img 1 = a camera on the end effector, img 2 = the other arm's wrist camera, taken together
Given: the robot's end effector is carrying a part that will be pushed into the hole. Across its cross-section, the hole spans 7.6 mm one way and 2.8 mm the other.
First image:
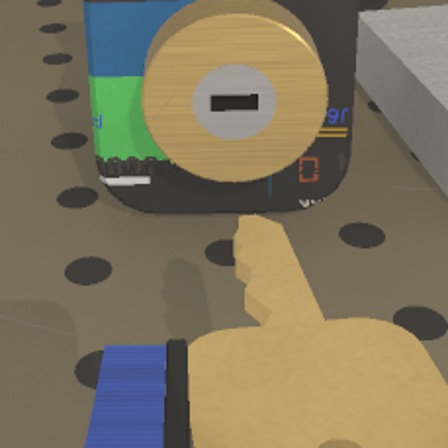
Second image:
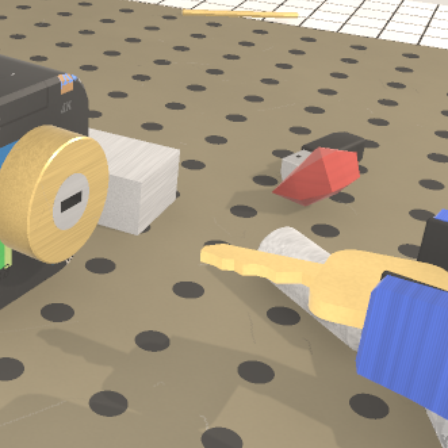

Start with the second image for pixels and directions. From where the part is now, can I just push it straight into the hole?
No. Swing the part's tail end 8° toward the bottom of the picture and 3° to the near side, pivoting on its leading end. Shift the part 0.6 mm toward the top of the picture. Then slide it straight in.
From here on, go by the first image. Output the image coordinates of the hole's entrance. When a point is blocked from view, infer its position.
[234, 102]
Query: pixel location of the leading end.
[247, 224]
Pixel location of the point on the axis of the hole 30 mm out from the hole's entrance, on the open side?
[245, 203]
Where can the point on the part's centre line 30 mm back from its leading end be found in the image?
[304, 377]
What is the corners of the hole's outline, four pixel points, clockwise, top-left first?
[210, 95], [258, 94], [258, 110], [210, 111]
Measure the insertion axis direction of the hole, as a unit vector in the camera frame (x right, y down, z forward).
[0.03, -0.42, 0.91]
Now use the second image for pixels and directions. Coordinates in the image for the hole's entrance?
[71, 201]
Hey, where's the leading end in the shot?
[202, 253]
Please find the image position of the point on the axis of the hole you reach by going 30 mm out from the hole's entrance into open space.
[187, 244]
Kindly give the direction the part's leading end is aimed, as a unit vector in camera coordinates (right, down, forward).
[-0.88, -0.19, 0.44]
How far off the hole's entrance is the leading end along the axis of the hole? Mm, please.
33.7 mm
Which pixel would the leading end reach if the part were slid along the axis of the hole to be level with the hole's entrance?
[71, 204]
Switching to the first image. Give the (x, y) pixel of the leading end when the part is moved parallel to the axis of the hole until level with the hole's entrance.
[234, 107]
